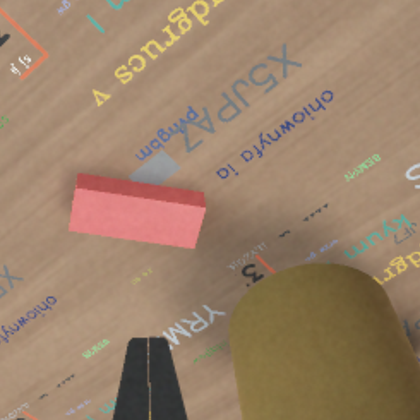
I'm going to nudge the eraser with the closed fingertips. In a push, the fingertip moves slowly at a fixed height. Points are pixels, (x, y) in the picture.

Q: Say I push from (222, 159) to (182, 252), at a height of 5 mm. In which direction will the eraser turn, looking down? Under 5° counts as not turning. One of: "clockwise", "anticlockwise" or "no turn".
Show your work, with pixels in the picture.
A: In the picture, it goes mostly down.
The center of mass is at (136, 211).
The push's line passes right of the center of mass.
Pushing down, right of the center of mass, turns it clockwise.
Answer: clockwise
